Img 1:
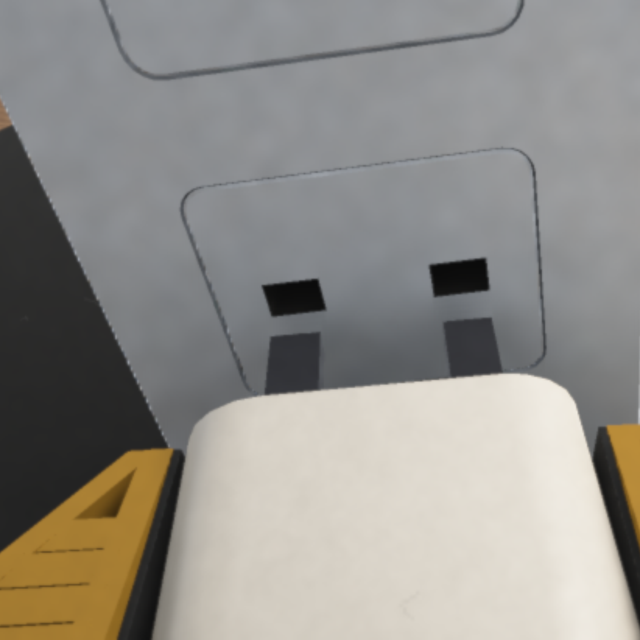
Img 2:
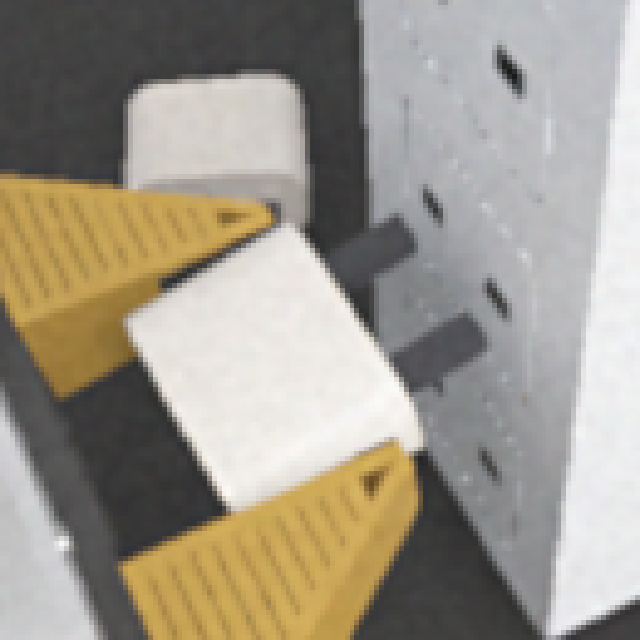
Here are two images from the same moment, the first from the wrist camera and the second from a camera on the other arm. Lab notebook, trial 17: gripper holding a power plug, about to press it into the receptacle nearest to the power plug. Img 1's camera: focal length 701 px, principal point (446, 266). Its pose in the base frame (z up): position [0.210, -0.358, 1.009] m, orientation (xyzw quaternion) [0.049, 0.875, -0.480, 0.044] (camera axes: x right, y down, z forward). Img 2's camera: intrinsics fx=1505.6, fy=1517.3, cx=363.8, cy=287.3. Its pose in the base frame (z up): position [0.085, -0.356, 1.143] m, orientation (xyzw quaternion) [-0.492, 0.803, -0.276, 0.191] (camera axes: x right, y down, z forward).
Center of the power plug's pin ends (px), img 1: (383, 334)
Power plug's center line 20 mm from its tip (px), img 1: (390, 471)
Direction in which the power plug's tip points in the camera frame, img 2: [0.85, -0.51, 0.12]
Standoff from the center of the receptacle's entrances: 3.9 mm
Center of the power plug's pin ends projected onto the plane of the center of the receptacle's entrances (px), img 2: (464, 270)
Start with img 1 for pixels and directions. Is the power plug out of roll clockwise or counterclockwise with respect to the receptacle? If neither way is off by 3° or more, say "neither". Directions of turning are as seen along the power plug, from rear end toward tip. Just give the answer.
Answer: Clockwise
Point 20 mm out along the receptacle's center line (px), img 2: (352, 295)
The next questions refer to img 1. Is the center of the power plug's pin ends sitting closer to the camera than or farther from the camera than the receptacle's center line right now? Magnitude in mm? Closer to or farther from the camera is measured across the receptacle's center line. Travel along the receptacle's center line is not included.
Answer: 4.5 mm farther
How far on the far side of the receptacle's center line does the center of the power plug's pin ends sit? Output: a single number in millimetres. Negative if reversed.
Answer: 4.5
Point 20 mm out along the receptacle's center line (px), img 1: (367, 392)
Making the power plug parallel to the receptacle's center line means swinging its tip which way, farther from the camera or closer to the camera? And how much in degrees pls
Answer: 10.5° farther
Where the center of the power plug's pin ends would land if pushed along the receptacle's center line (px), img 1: (384, 316)
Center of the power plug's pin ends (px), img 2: (443, 279)
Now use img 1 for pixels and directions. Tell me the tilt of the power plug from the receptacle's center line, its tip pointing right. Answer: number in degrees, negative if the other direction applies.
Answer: -5.3
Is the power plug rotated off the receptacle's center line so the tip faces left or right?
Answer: Left
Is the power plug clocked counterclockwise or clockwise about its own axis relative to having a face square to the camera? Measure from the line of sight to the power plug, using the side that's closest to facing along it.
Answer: Counterclockwise
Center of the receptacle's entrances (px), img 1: (376, 287)
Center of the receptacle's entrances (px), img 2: (464, 251)
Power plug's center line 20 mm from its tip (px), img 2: (338, 342)
